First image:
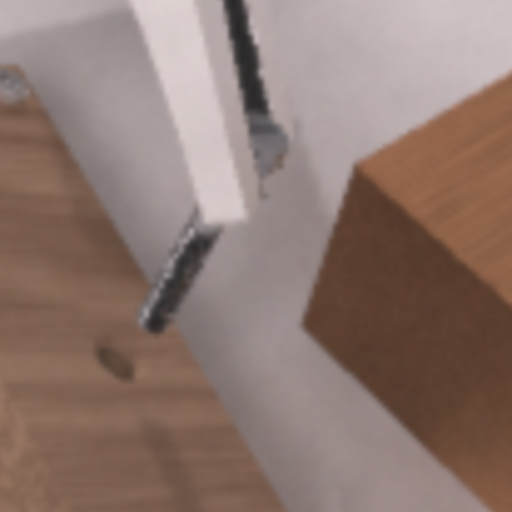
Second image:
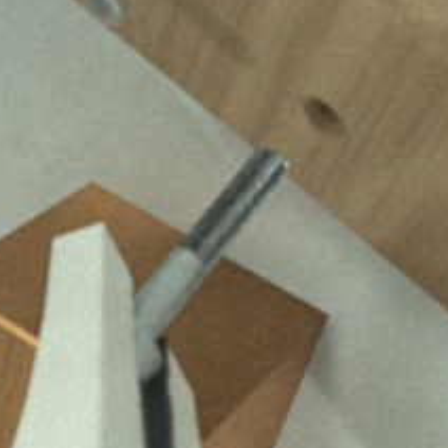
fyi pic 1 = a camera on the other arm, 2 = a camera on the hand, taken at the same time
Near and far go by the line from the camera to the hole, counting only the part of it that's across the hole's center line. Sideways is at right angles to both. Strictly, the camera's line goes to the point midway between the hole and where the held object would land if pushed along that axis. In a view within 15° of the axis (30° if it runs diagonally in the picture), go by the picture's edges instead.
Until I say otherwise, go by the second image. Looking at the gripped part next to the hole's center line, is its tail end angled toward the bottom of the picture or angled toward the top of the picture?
down
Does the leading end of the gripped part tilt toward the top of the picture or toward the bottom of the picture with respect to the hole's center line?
up
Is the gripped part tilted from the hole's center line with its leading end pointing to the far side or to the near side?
far side
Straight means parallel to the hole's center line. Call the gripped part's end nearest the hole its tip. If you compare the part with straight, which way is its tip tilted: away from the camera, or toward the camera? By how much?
Away from the camera, 5.4 degrees
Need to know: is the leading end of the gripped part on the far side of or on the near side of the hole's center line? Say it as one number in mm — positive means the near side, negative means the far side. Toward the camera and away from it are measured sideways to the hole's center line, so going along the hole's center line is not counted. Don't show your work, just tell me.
0.3
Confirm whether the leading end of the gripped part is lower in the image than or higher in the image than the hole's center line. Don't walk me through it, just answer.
higher
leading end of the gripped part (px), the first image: (150, 323)
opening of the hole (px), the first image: (120, 358)
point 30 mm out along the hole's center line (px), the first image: (259, 182)
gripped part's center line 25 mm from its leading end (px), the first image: (244, 156)
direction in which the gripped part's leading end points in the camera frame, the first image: [-0.33, 0.75, 0.57]
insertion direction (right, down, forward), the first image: [-0.43, 0.68, 0.59]
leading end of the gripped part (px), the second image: (272, 160)
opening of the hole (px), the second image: (319, 123)
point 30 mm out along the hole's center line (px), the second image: (122, 318)
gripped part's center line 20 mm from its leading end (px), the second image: (160, 299)
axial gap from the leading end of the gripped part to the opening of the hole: 7.0 mm
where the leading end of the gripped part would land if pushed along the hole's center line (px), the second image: (315, 117)
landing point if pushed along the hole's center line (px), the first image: (119, 362)
